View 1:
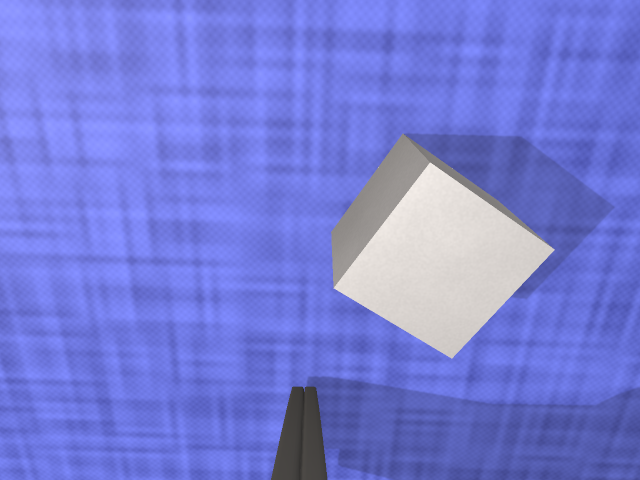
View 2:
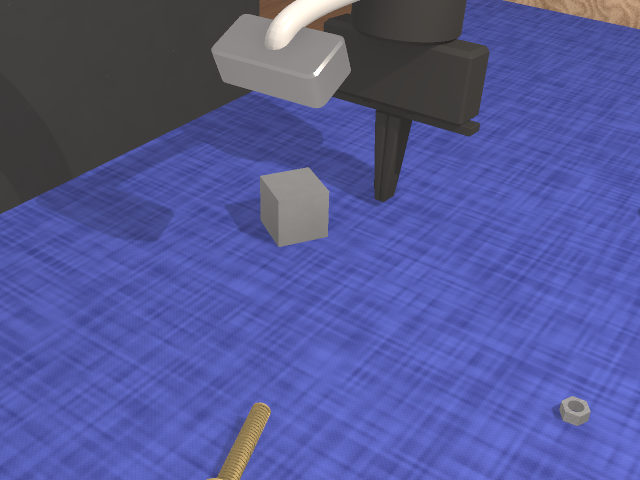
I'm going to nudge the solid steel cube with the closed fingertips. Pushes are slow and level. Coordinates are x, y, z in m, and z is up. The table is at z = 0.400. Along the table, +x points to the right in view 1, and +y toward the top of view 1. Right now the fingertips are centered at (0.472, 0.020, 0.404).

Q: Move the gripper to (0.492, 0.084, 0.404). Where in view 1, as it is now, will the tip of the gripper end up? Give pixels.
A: (371, 224)

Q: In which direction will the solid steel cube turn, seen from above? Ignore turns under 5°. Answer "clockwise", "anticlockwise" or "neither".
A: clockwise
